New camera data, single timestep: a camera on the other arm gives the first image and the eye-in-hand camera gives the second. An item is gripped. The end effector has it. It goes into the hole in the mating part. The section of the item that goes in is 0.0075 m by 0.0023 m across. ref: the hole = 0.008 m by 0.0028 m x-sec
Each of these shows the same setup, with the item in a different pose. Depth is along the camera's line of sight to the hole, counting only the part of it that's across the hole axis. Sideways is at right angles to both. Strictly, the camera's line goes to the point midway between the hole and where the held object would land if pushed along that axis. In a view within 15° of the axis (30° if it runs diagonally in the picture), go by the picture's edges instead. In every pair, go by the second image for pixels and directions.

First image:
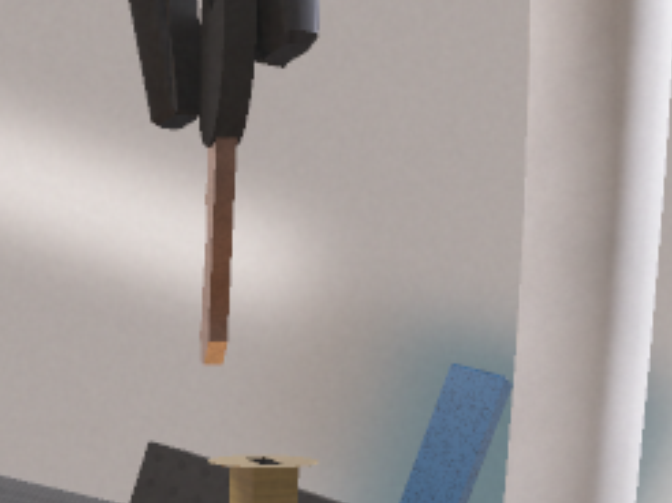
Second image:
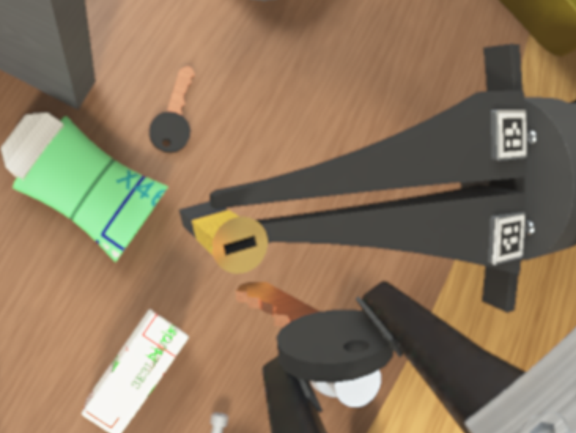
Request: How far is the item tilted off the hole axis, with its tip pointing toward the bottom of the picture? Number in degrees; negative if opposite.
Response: 2

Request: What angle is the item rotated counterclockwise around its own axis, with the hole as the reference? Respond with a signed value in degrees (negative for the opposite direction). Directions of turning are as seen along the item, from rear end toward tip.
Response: -5

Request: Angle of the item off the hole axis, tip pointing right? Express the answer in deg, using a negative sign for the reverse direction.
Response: -8

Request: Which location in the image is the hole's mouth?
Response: [240, 245]

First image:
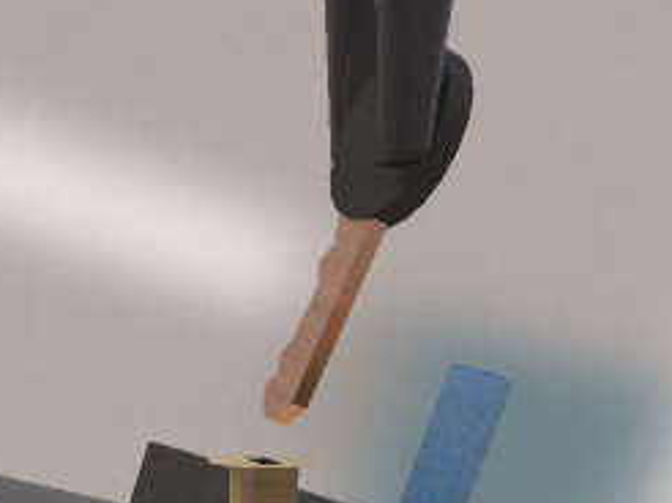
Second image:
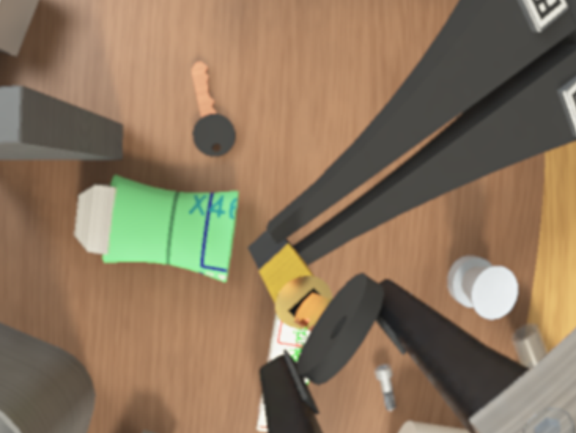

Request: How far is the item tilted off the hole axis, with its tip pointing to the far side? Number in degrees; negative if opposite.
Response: 21

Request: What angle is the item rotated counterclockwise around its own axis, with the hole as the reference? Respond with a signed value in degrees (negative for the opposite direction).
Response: 12

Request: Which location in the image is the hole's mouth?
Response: [304, 302]

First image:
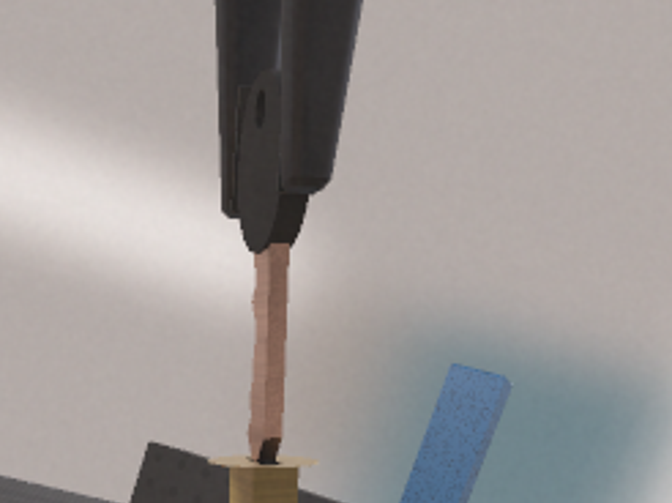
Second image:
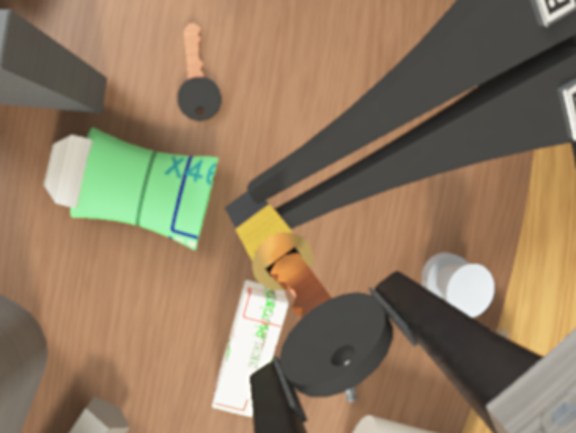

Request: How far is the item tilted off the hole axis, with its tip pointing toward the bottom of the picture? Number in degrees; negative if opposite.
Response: 0

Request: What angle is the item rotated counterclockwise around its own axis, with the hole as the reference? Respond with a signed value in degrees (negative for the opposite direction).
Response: 0

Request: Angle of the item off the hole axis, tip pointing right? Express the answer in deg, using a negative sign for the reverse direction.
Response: 0

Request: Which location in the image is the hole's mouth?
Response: [283, 262]

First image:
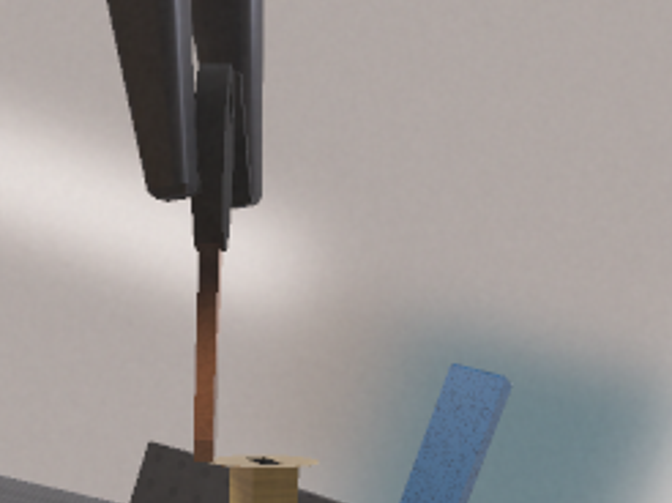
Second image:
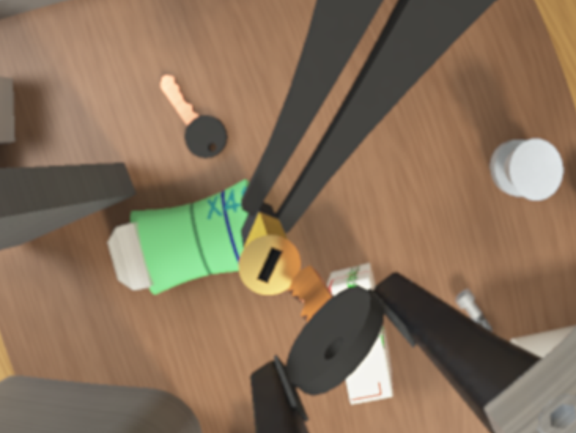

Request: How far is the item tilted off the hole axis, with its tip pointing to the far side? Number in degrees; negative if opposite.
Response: 2

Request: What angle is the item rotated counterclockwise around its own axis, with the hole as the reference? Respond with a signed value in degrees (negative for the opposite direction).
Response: -17

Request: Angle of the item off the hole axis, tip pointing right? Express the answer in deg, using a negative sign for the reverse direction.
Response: -2

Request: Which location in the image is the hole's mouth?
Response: [269, 265]

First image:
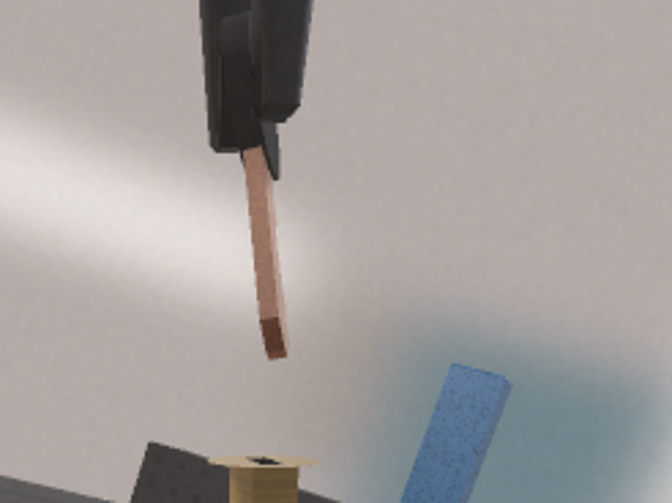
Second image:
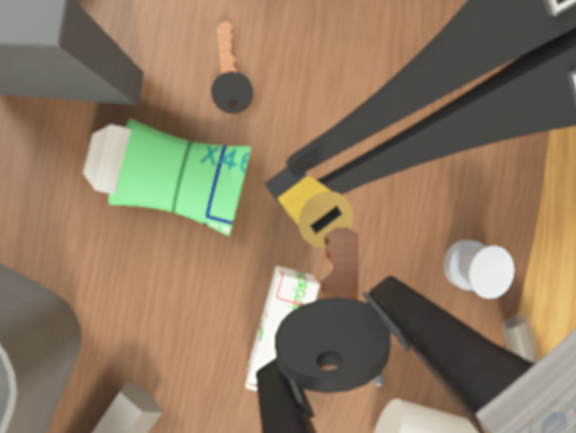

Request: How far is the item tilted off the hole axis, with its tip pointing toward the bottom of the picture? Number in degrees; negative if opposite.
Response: -15

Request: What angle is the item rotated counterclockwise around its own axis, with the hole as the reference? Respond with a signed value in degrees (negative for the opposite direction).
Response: -26

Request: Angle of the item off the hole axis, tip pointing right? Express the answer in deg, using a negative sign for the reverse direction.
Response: 19

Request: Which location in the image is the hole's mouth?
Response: [326, 219]
